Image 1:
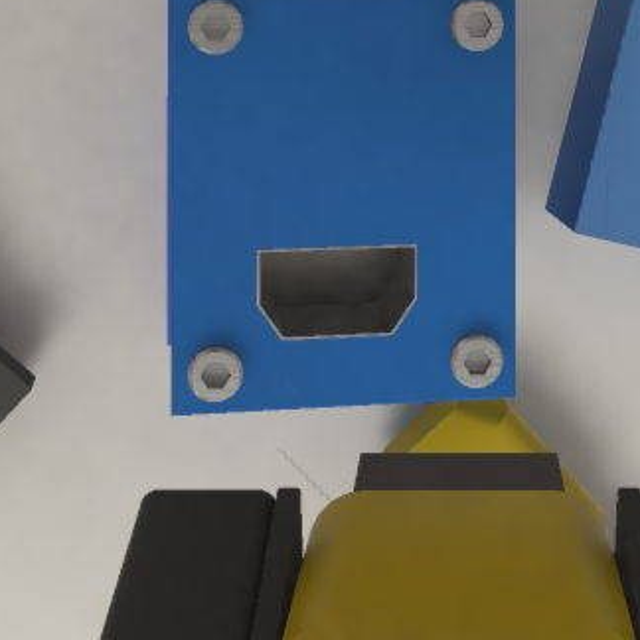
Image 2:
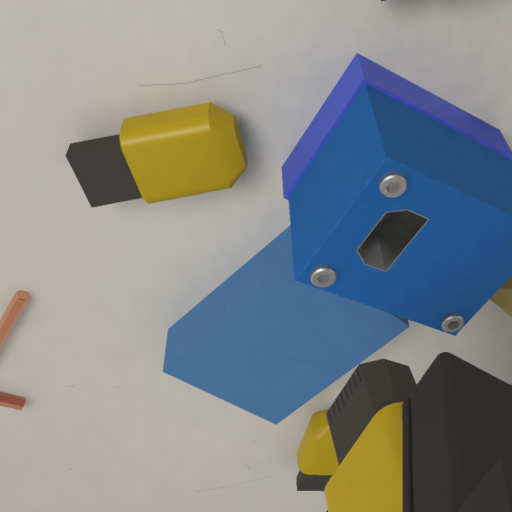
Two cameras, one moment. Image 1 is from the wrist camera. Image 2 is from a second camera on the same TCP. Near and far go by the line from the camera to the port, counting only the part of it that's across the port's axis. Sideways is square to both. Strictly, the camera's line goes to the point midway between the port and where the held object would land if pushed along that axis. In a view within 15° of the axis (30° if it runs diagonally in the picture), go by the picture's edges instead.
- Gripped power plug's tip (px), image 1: [459, 505]
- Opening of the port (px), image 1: [337, 292]
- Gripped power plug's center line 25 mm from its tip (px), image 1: [459, 620]
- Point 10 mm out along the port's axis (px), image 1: [345, 311]
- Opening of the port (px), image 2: [389, 238]
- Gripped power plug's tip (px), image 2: [363, 394]
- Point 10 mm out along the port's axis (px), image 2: [395, 265]
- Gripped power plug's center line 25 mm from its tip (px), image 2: [396, 496]
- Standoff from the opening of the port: 46.1 mm
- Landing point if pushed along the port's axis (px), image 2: [340, 245]
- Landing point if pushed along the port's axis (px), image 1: [395, 369]
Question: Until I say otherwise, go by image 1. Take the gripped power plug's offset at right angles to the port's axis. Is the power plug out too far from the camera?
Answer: Yes
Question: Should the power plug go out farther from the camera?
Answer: No
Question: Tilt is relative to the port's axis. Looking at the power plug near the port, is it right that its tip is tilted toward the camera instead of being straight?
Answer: No
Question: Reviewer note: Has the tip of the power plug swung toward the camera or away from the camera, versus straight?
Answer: The tip has swung 5° away from the camera.
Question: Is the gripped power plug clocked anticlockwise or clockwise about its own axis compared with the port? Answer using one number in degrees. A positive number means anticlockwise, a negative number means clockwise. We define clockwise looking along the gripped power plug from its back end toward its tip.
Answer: 0
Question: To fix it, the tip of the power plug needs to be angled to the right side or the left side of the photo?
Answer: It needs to be angled to the left side.
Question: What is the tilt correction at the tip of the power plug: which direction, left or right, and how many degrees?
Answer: Left, 9°
